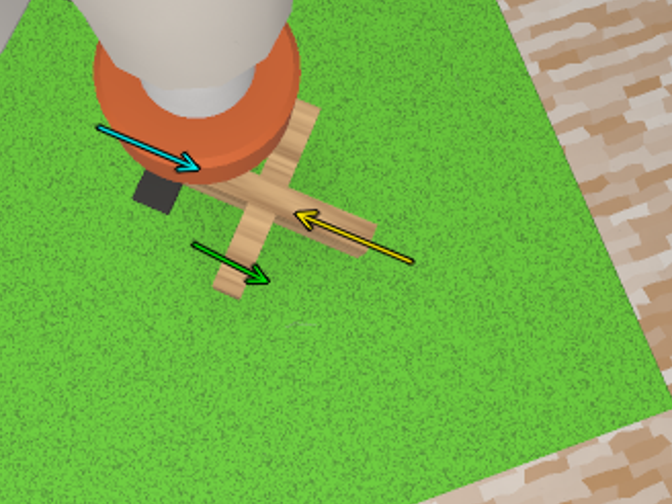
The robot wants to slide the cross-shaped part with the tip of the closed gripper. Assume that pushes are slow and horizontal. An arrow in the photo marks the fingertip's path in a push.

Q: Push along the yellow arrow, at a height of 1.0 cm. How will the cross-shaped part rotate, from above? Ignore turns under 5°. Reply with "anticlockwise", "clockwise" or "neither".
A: neither
